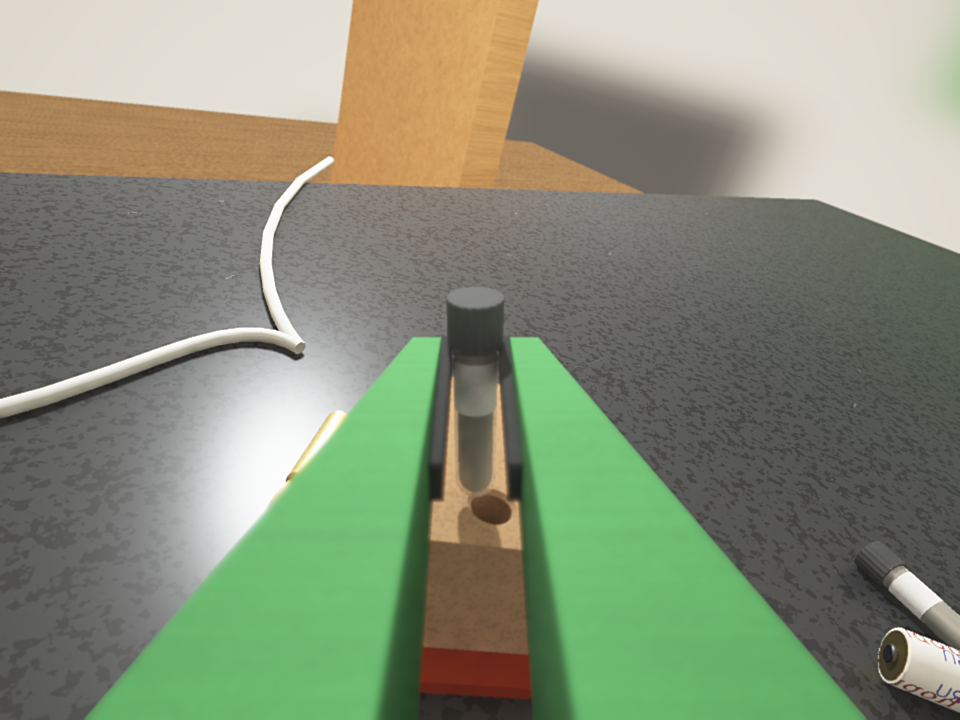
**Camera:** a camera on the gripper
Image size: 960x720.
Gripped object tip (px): x=475, y=491
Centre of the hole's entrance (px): x=492, y=506
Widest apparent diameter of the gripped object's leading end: 18 px
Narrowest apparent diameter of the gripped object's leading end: 12 px
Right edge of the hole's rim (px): x=512, y=512
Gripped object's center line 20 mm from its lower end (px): x=475, y=411
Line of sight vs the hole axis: 49.8°
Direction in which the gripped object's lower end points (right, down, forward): [0.00, 0.88, 0.47]
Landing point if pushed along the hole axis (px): x=472, y=500
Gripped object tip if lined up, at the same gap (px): x=495, y=497
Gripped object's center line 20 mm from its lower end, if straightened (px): x=498, y=415
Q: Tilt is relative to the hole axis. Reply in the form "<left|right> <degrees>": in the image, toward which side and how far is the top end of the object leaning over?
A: left 13.2
